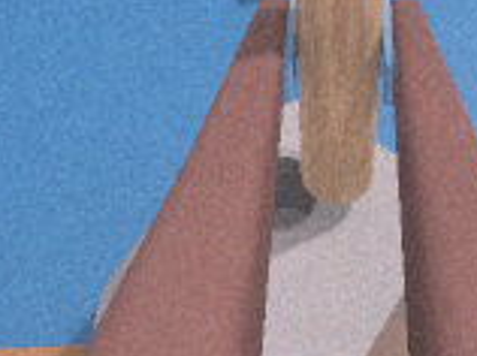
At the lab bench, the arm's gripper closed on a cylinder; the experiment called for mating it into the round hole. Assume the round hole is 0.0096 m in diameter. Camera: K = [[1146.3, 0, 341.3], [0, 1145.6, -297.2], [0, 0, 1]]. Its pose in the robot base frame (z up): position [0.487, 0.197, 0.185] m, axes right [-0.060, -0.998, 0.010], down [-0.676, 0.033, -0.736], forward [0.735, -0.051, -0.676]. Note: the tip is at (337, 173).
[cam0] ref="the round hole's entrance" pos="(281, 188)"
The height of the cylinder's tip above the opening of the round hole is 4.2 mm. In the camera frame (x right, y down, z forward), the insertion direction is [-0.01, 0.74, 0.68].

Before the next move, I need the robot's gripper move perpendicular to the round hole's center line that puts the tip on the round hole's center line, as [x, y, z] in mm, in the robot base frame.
[0.3, 7.3, 0.0]

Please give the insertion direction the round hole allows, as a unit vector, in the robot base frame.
[0.00, 0.00, -1.00]

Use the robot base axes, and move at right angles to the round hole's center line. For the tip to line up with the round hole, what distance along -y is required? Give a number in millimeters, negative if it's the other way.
-7.3

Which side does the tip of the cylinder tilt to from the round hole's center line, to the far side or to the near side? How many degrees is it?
0°

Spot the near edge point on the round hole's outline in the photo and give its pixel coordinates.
(281, 225)

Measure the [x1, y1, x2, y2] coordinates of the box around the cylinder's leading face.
[310, 147, 364, 200]

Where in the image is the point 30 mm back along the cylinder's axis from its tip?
(339, 51)

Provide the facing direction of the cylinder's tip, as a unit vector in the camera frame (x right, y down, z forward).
[-0.01, 0.74, 0.68]

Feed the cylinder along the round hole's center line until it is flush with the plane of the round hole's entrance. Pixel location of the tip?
(337, 187)
